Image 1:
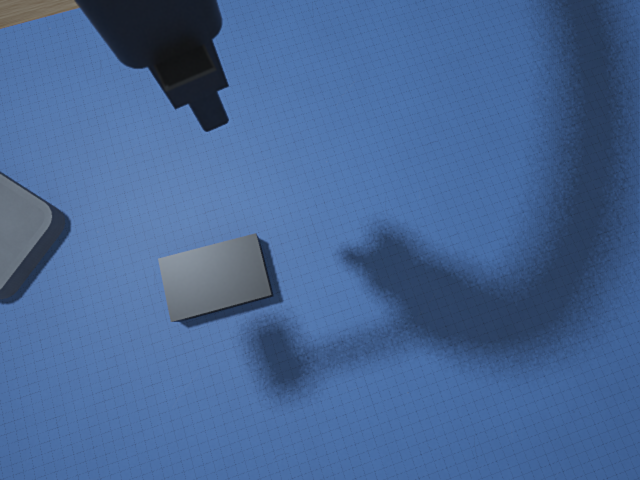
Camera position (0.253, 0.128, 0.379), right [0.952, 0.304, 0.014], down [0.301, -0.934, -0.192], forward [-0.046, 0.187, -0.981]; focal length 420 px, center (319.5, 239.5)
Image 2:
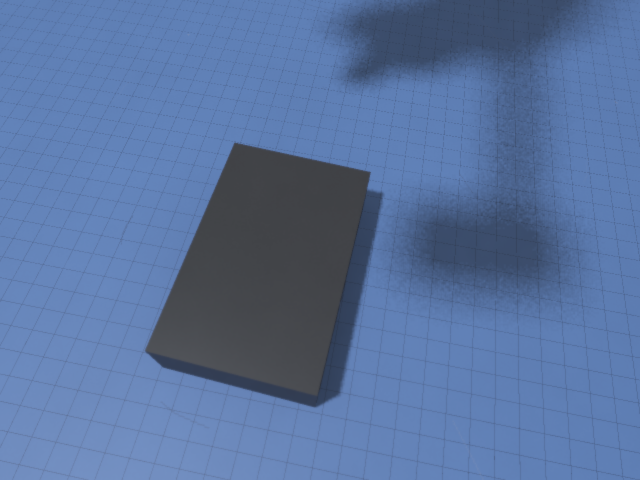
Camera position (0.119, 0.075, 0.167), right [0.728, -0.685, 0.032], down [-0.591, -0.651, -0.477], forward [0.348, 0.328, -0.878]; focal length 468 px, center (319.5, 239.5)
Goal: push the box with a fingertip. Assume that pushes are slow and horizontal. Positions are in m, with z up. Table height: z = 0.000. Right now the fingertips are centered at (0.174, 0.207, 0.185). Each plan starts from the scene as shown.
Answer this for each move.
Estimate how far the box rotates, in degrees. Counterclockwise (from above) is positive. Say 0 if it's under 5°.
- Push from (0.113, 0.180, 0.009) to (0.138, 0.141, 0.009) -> 16
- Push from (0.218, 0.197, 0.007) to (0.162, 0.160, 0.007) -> 18
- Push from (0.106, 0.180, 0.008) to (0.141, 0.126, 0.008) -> 29
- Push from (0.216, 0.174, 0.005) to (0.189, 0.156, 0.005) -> 0
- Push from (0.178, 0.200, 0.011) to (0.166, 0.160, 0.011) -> -14
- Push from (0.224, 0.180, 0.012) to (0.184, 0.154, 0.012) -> 0
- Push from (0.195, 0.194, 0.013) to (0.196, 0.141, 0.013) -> -19
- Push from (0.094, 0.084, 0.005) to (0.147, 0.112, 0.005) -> 11
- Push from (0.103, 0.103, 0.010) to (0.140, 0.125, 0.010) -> 0
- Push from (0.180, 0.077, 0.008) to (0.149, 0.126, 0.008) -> -22
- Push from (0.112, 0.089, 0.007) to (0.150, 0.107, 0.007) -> 14
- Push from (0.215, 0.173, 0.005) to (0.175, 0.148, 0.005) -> 0
